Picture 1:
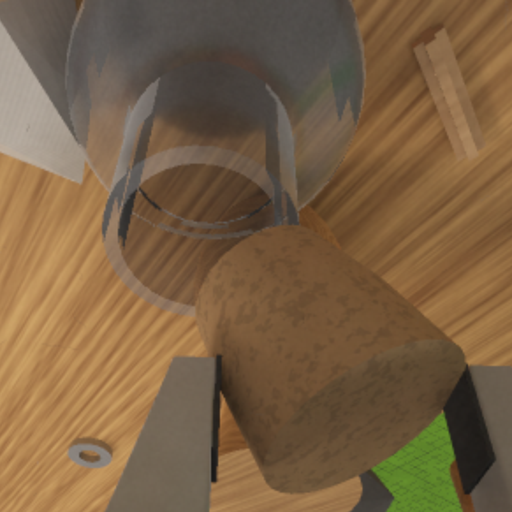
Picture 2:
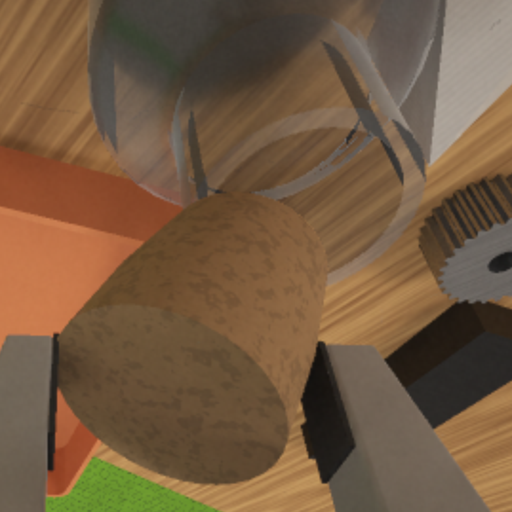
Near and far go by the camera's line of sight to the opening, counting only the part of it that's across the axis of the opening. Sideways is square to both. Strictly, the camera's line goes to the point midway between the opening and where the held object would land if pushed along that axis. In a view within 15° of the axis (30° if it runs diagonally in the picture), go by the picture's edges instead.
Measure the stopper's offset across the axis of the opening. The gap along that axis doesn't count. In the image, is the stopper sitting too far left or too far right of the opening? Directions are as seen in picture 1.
Right

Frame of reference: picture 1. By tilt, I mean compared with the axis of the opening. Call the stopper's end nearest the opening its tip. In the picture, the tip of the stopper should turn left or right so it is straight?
right

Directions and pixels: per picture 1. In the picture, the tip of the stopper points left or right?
left
